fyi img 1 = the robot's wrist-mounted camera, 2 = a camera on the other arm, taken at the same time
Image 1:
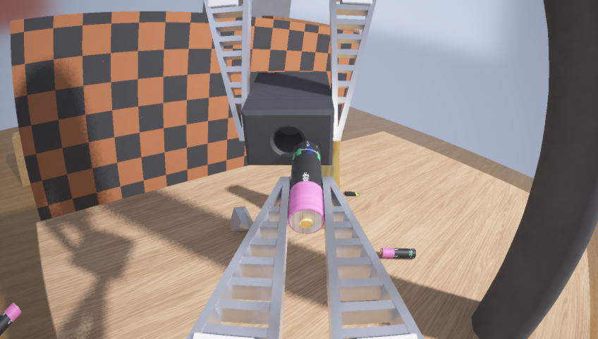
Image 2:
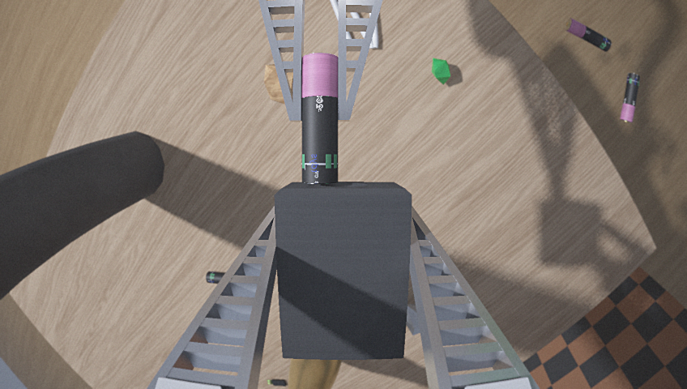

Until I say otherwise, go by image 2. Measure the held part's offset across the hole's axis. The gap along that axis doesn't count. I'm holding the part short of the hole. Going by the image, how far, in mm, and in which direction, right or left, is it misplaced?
9 mm, left
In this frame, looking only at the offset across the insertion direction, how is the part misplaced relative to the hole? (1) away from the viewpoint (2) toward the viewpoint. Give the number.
1
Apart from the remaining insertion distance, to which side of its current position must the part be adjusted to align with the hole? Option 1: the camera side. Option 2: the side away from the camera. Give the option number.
1
